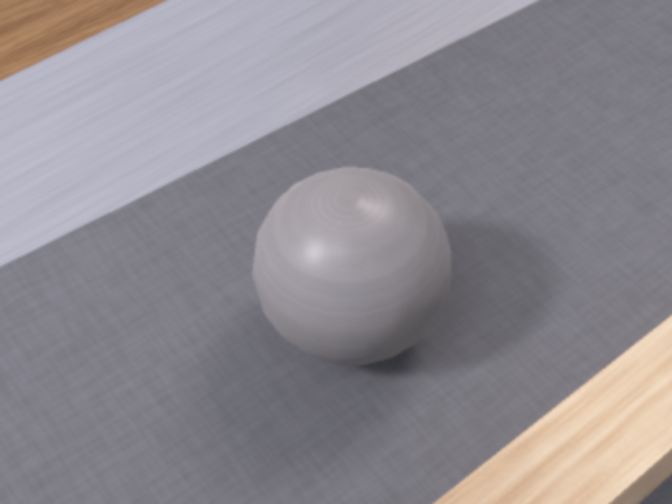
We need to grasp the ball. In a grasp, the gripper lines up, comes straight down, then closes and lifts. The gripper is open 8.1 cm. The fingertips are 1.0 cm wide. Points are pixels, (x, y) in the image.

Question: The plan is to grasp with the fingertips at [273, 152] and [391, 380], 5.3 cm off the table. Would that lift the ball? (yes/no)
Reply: no
